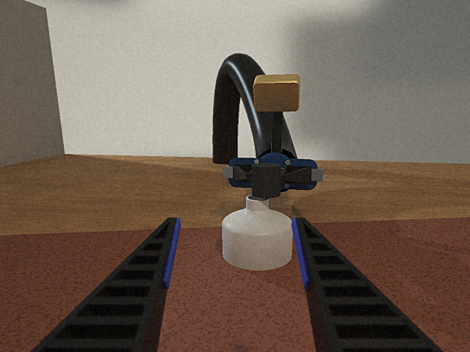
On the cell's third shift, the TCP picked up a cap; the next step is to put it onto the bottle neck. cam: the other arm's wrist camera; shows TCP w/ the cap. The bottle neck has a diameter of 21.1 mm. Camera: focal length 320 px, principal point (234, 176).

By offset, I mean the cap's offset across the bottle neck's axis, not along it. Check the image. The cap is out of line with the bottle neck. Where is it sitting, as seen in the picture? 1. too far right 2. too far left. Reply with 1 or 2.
1
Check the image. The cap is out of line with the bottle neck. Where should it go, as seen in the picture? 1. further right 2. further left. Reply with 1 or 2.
2
